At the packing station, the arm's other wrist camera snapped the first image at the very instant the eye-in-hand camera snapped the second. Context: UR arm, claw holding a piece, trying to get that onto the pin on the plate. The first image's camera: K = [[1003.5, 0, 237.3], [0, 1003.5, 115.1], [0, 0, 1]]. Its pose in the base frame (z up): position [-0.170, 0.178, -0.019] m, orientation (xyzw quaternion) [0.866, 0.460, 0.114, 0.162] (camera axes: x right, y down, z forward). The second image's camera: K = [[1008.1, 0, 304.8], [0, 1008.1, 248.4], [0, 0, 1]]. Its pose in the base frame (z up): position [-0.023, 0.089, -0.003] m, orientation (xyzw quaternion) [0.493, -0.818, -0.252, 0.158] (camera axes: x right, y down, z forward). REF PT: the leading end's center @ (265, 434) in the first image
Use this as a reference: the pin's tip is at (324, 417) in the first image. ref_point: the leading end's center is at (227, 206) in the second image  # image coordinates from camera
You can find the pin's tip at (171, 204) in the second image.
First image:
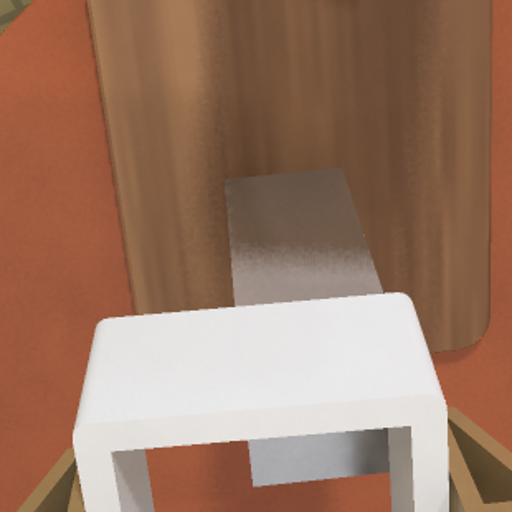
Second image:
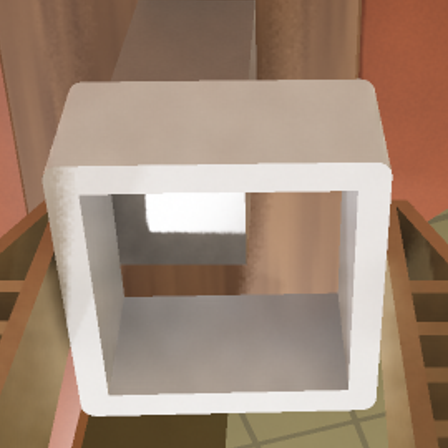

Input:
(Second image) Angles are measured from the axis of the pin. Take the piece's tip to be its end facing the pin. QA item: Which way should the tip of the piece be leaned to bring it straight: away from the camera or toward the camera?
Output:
The tip should be leaned 2° away from the camera.
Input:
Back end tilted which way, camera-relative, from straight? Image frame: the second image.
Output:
Away from the camera.
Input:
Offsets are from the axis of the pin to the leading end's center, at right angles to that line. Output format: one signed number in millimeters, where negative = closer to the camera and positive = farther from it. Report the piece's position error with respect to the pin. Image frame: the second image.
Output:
-2.0
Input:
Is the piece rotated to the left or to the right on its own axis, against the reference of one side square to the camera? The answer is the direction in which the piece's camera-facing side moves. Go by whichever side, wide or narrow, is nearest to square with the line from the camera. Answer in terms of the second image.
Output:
Left
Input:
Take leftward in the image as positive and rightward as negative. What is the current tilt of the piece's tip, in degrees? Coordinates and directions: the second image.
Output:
2°
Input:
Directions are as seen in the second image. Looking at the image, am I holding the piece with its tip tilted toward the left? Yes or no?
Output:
Yes
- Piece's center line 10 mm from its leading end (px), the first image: (268, 486)
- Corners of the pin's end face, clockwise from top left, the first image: (239, 361), (400, 344), (404, 470), (253, 486)
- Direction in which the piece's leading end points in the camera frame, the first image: [-0.01, -0.36, 0.93]
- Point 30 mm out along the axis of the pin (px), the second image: (147, 334)
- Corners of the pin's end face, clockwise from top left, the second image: (90, 139), (243, 140), (246, 264), (105, 264)
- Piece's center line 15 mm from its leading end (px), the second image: (225, 269)
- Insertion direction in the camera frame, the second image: [-0.01, -0.57, 0.82]
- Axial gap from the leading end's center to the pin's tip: 1.5 mm
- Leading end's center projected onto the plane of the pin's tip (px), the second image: (228, 201)
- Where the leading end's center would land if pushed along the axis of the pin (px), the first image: (264, 427)
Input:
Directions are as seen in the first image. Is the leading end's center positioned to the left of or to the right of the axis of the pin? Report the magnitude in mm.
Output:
8.3 mm left
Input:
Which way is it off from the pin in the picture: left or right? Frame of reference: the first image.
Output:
Left
